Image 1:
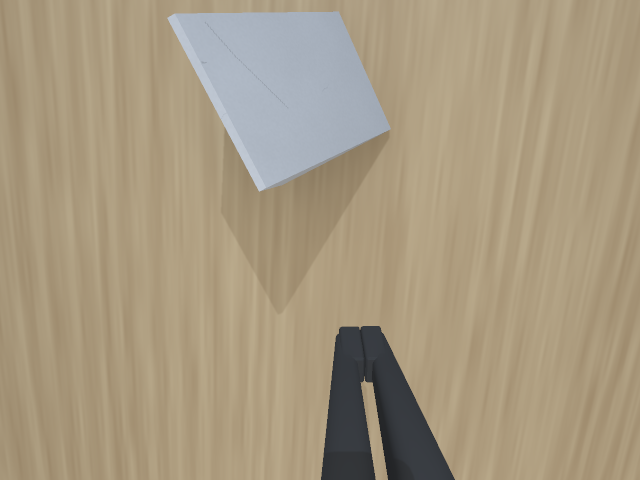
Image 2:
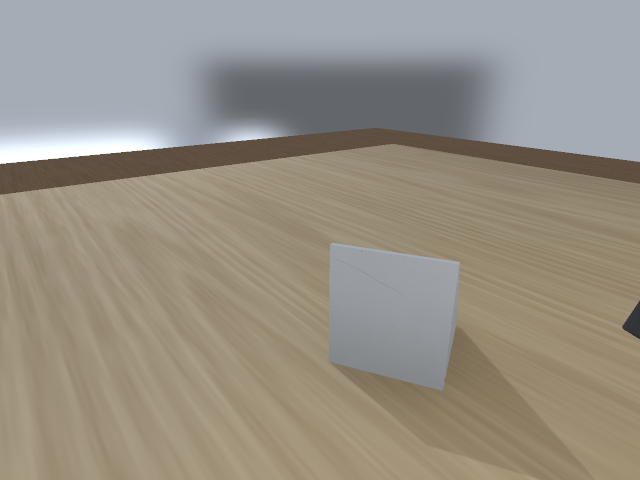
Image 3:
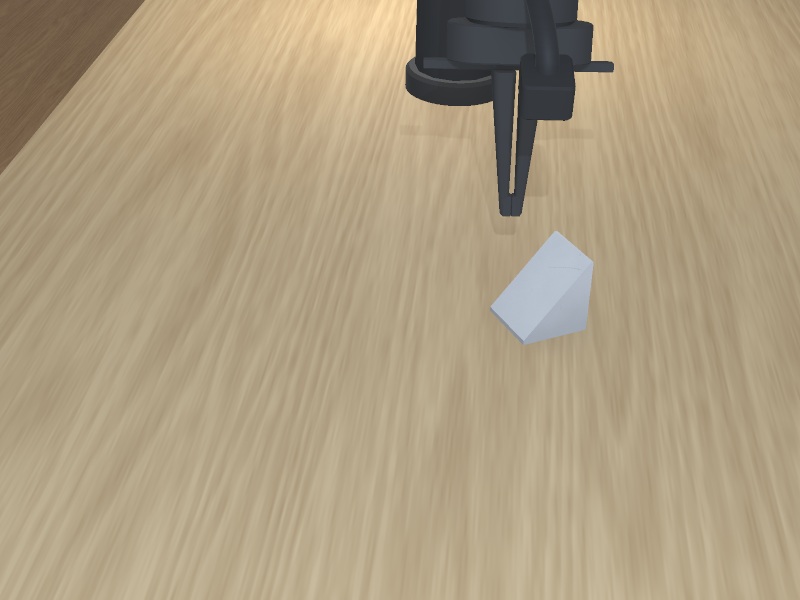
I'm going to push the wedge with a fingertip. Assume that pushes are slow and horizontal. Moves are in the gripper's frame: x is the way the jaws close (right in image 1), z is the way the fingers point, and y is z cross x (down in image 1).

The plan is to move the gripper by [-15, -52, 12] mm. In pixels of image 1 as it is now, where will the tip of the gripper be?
[303, 158]

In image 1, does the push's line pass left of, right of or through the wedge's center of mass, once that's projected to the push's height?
Through it

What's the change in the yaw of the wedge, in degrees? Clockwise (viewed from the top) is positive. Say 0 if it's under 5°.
0

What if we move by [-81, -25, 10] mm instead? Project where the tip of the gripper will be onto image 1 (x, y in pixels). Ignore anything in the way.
[92, 256]

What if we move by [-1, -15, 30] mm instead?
[350, 250]

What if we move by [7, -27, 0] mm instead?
[387, 257]

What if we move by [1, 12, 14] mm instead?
[358, 337]

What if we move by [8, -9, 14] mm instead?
[378, 287]
